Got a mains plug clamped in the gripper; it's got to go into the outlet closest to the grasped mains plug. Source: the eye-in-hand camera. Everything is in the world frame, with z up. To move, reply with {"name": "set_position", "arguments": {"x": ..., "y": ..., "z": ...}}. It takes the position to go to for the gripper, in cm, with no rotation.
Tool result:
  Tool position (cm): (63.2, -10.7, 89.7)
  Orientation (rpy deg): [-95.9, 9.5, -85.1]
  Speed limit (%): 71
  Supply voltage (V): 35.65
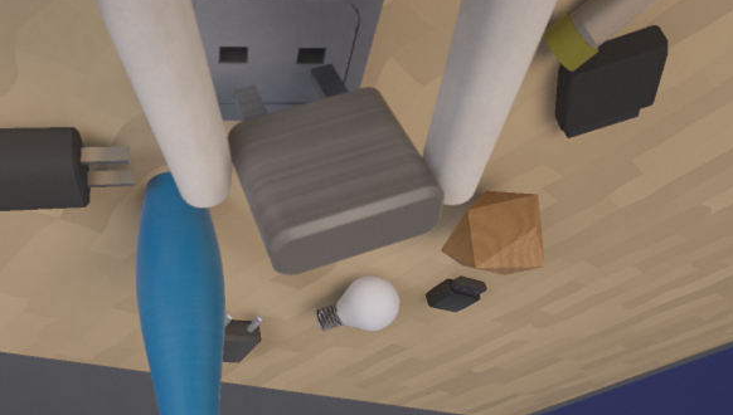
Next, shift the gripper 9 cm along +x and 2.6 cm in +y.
{"name": "set_position", "arguments": {"x": 72.2, "y": -8.1, "z": 89.7}}

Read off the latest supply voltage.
35.65 V

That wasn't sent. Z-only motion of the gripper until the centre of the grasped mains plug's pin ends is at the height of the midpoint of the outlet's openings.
{"name": "set_position", "arguments": {"x": 63.2, "y": -10.7, "z": 88.7}}
